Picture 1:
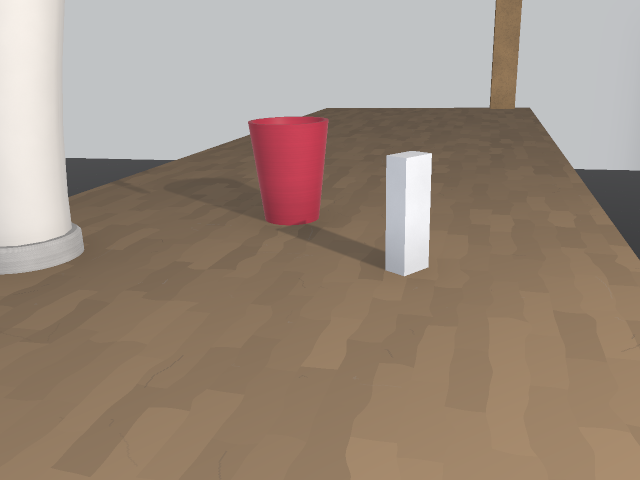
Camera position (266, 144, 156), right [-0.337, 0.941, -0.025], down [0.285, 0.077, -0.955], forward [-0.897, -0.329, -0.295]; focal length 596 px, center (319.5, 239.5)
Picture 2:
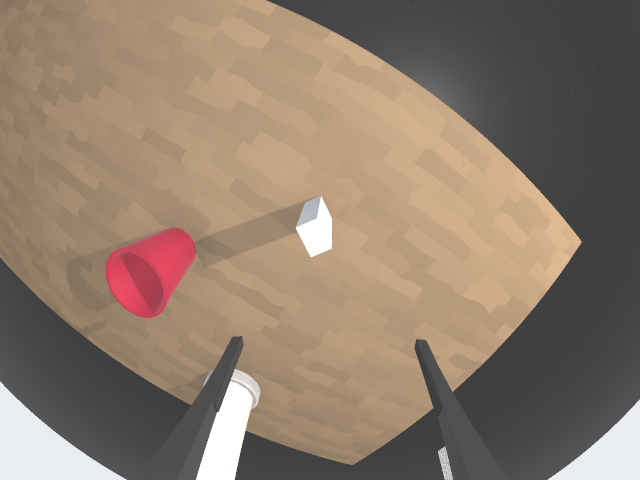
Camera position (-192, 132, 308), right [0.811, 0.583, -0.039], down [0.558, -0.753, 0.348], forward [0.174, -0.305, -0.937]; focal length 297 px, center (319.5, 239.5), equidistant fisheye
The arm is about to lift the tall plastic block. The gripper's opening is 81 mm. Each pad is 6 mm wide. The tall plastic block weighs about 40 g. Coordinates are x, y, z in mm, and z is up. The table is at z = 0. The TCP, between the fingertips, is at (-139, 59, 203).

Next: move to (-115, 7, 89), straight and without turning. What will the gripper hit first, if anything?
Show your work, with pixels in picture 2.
Path of the gripper's tip: (329, 344) to (317, 309)
Height above the table: 203 mm to 89 mm
Nothing is in the way.
Answer: Nothing
